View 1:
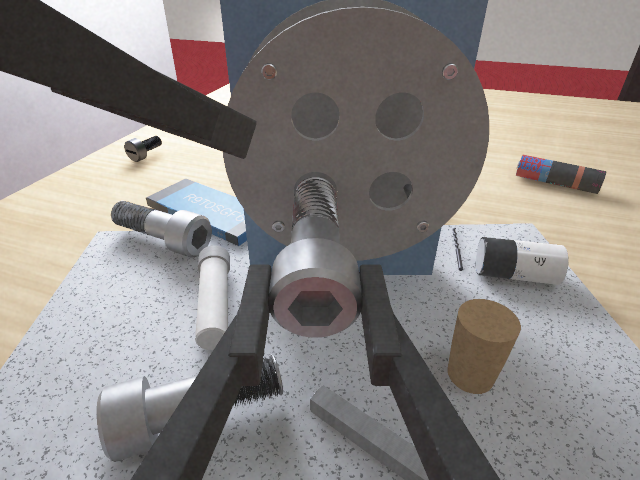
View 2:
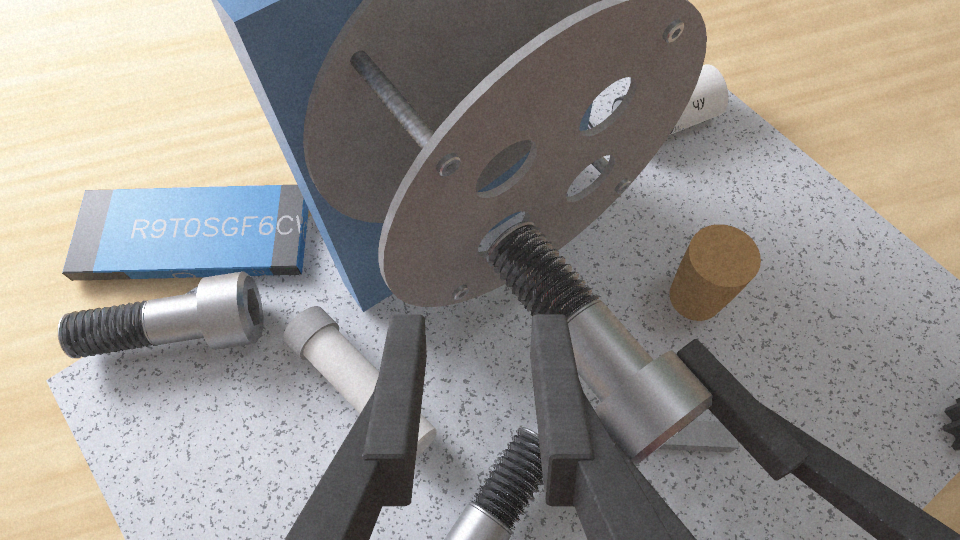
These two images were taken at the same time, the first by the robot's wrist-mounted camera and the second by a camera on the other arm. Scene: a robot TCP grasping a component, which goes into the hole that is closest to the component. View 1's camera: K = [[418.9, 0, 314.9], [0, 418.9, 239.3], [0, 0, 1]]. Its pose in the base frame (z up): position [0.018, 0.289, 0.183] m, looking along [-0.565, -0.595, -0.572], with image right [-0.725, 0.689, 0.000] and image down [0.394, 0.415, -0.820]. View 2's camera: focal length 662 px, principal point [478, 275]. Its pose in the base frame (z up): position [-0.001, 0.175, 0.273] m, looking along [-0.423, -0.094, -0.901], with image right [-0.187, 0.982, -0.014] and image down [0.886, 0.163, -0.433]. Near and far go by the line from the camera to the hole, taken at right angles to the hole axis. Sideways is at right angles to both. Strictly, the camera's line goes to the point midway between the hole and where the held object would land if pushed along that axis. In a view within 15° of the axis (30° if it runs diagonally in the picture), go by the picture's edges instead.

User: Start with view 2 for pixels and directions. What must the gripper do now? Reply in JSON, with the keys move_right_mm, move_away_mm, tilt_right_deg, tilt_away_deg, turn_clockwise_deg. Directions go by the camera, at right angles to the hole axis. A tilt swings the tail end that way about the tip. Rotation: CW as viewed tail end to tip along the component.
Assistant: {"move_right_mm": 0.0, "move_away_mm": 0.0, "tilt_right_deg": 0, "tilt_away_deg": 0, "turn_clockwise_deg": 0}
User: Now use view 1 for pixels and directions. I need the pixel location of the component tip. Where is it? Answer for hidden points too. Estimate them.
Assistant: [315, 194]
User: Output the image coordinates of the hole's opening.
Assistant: [315, 191]
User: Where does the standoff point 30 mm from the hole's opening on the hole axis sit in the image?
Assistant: [315, 226]
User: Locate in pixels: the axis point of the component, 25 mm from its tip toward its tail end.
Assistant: [315, 223]
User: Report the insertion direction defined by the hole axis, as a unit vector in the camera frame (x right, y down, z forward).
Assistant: [0.00, -0.57, 0.82]
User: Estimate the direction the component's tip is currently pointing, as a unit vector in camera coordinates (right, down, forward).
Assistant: [0.00, -0.57, 0.82]
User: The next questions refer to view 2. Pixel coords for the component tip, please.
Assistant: [509, 241]
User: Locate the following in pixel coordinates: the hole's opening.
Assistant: [504, 234]
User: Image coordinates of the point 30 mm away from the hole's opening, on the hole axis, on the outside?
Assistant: [562, 304]
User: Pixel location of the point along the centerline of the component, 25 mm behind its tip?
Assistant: [558, 299]
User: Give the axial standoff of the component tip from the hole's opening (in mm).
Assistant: 3
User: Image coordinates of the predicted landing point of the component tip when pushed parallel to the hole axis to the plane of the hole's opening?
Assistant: [504, 234]
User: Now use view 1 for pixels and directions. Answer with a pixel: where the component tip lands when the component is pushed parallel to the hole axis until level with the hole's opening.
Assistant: [315, 191]
